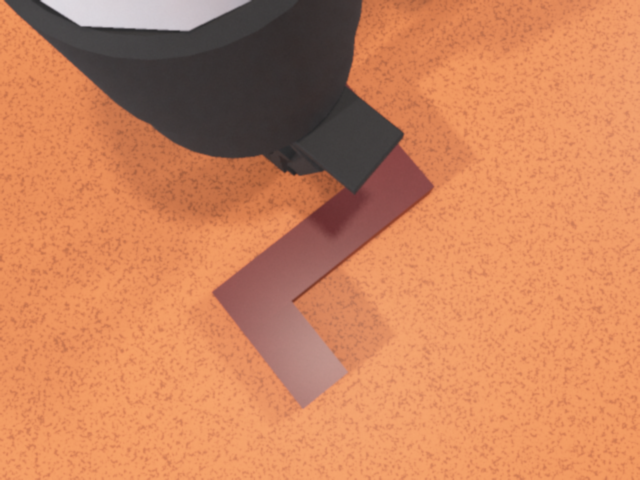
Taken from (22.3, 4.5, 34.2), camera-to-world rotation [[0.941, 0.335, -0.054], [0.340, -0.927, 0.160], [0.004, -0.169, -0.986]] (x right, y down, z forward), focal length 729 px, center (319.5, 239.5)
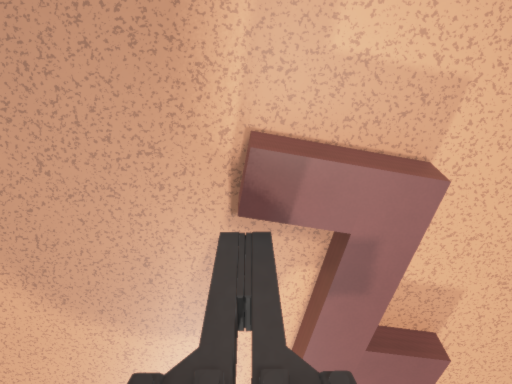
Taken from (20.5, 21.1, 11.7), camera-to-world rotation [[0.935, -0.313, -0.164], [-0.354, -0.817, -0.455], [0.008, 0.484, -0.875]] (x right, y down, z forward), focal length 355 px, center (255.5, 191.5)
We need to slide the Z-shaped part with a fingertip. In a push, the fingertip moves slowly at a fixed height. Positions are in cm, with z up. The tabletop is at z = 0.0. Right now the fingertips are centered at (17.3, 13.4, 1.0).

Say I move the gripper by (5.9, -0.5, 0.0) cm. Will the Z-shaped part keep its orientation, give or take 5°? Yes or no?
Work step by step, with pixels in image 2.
The push goes from (245, 249) to (404, 211).
In image 2, it goes mostly right.
The center of mass is at (354, 284). Projected to the push's height, it's at (355, 289).
The push's line passes above the center of mass.
Pushing right, above the center of mass, turns it clockwise.
Answer: No
